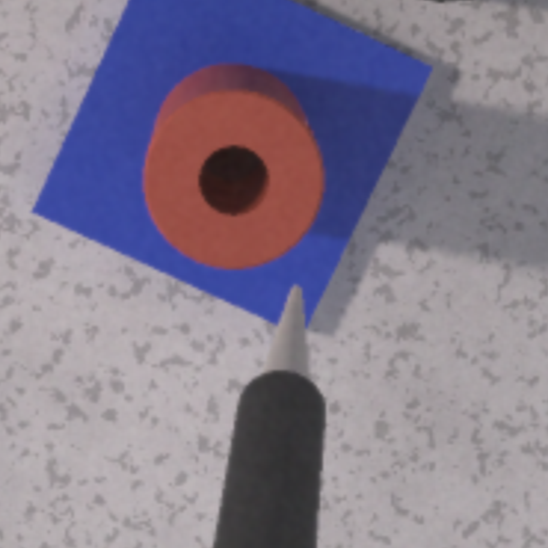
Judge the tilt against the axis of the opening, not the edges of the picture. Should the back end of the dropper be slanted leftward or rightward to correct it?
It should be slanted rightward.

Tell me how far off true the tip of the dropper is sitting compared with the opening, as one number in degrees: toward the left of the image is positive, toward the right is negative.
-5°

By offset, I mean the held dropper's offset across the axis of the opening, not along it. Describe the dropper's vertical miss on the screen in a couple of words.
Too far down

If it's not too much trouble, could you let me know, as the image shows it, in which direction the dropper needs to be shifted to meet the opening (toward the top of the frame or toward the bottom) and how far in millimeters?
Toward the top of the frame, 11.3 mm

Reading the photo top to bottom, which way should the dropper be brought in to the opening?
Toward the top

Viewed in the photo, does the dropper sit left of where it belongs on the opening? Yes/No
No

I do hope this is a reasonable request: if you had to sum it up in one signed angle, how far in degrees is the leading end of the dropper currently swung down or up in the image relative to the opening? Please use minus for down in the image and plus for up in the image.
+11°

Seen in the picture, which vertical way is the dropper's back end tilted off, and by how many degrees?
Down, 11°

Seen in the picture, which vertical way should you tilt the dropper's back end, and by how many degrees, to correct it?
Up, 11°
